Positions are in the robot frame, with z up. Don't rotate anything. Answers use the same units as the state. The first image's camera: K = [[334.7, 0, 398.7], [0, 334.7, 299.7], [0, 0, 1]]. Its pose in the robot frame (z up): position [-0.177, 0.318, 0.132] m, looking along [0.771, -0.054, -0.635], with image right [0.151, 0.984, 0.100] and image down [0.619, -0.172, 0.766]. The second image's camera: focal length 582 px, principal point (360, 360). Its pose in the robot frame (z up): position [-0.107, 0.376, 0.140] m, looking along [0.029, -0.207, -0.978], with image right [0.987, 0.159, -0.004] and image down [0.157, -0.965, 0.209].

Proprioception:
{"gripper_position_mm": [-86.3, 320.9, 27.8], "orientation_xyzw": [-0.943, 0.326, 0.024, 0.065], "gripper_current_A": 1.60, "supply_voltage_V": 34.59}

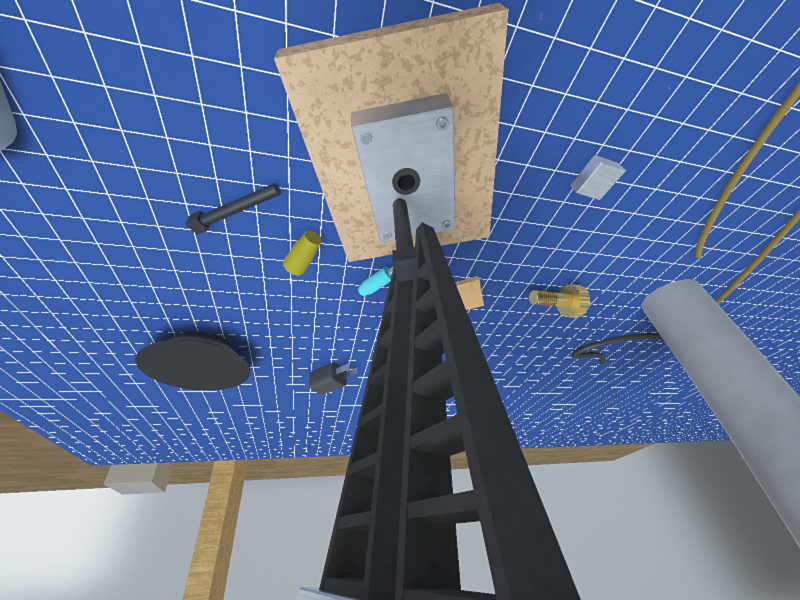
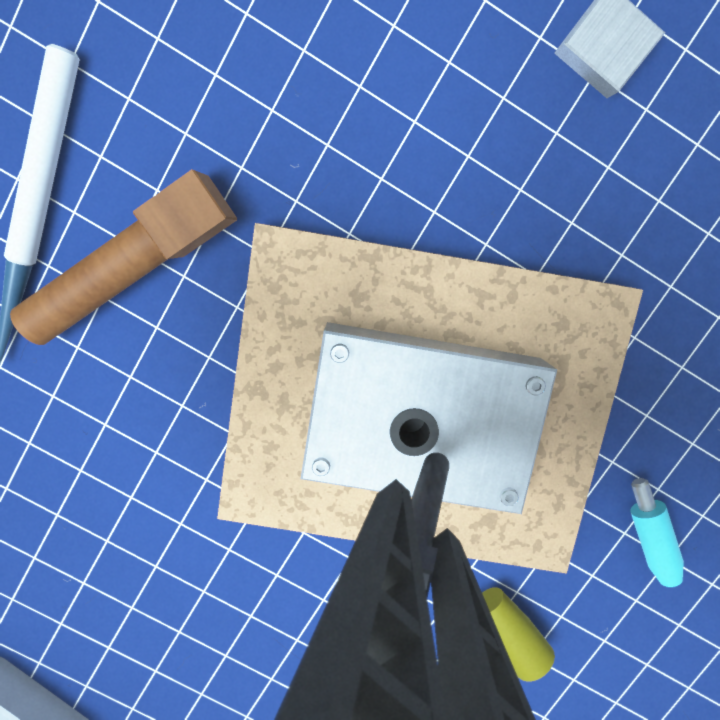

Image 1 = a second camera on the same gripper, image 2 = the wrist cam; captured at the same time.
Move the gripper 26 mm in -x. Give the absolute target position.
[-112.3, 320.9, 27.8]
